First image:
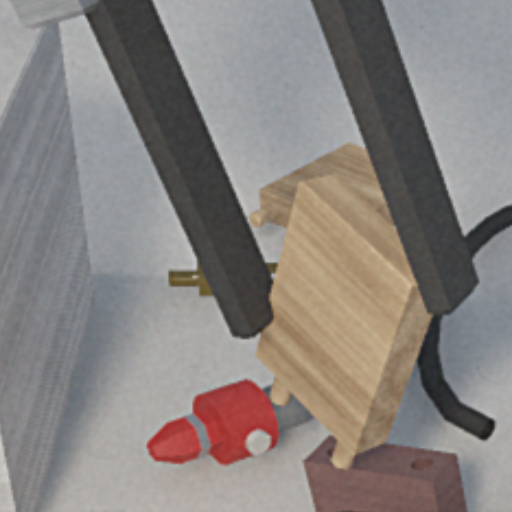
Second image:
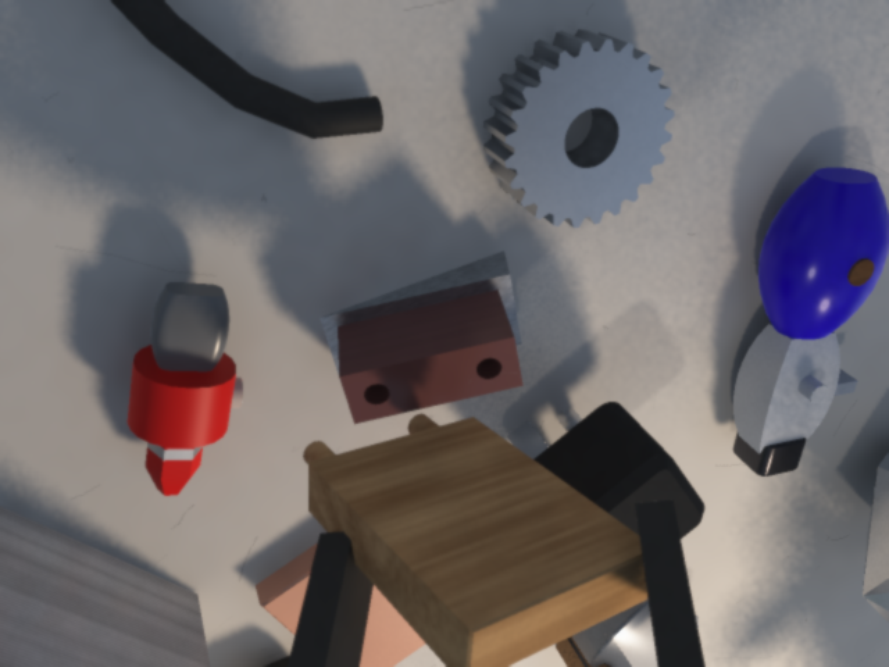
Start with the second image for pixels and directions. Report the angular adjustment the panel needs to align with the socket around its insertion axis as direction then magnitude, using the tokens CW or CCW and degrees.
CCW 18
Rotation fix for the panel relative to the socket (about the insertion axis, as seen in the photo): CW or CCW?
CCW
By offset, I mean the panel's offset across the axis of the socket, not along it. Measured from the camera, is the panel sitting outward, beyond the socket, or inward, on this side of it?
Outward
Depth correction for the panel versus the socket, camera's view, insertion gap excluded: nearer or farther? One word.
nearer
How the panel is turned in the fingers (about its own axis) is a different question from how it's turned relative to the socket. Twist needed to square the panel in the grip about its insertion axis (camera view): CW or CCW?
CCW
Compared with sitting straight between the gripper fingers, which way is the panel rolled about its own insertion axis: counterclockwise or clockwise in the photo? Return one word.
clockwise
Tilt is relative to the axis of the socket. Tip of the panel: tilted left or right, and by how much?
Left by 28°
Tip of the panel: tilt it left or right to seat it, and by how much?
Right by 28°
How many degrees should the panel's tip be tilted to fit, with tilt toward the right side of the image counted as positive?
28°
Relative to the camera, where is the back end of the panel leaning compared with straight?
Toward the camera
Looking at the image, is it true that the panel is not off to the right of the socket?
Yes
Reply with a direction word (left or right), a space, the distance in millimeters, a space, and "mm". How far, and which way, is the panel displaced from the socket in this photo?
left 13 mm
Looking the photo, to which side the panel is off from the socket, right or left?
Left
